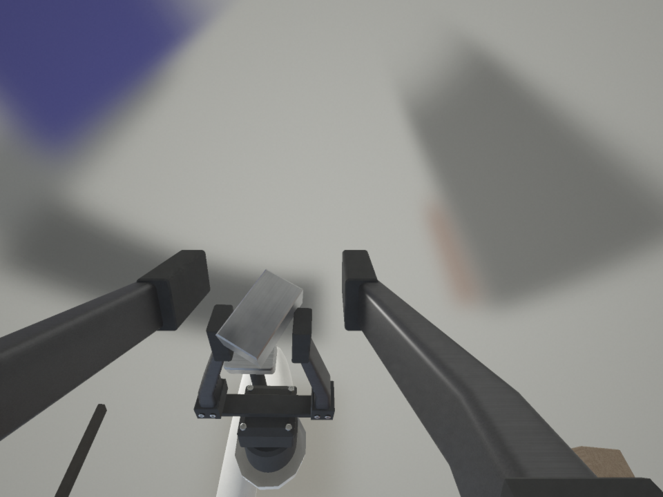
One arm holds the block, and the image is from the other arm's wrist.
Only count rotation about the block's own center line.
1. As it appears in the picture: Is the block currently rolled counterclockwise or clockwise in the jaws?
clockwise

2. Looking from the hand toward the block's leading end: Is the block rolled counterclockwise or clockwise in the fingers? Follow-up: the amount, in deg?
counterclockwise, 28°

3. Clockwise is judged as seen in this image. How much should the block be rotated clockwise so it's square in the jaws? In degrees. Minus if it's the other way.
-28

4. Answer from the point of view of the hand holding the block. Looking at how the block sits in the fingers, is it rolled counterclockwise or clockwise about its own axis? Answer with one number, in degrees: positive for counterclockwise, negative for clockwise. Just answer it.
28
